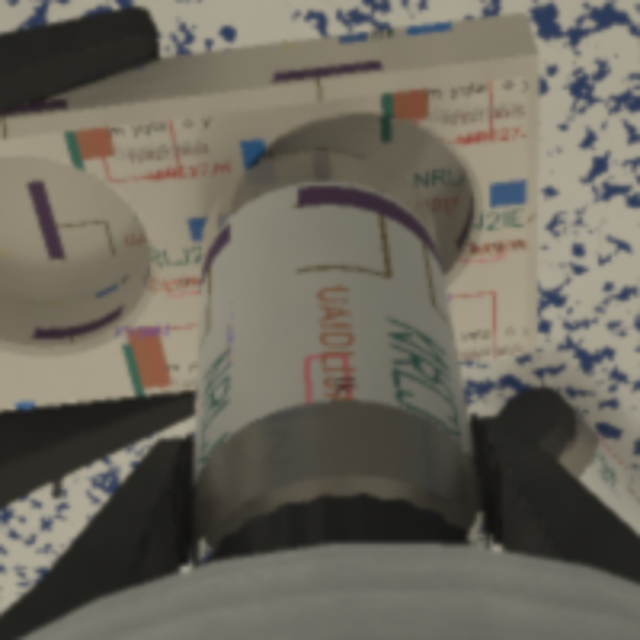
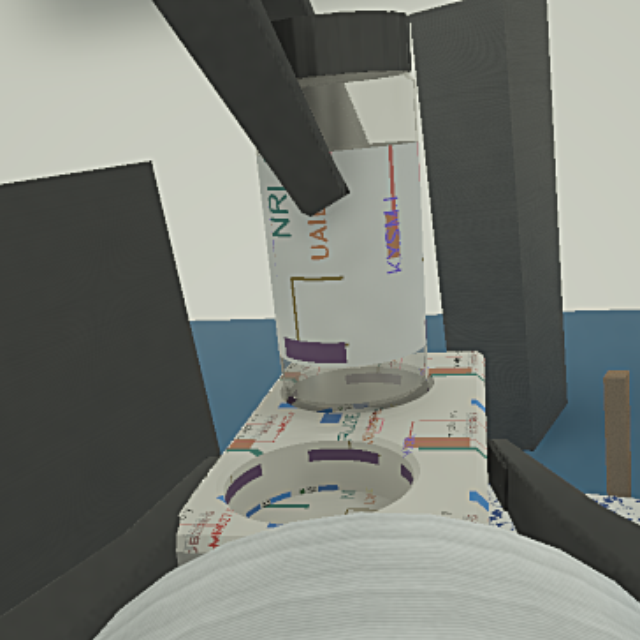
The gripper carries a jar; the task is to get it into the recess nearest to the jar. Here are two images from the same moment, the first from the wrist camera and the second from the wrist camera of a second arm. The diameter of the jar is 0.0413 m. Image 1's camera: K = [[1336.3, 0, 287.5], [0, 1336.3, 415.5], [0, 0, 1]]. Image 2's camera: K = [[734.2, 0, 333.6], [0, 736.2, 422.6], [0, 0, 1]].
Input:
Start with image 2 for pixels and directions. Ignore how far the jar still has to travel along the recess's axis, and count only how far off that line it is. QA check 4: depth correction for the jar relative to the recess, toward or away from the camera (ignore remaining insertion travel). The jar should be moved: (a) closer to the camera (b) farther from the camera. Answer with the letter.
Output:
b
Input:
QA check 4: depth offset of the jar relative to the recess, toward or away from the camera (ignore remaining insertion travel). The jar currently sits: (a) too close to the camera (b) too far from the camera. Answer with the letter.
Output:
a
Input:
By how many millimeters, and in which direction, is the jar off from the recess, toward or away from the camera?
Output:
7 mm toward the camera
